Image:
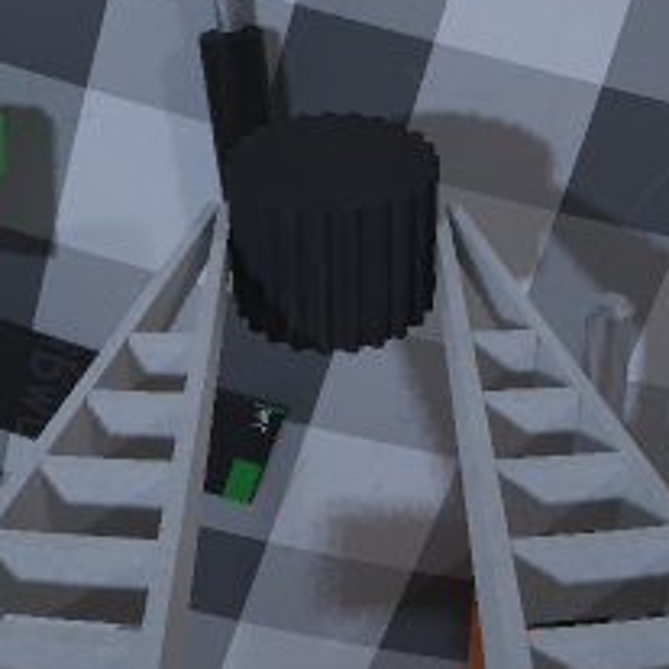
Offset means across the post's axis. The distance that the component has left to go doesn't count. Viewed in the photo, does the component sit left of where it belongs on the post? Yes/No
Yes

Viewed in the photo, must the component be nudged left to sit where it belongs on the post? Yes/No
No

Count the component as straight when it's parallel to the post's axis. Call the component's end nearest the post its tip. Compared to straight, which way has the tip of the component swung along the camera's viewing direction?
Away from the camera
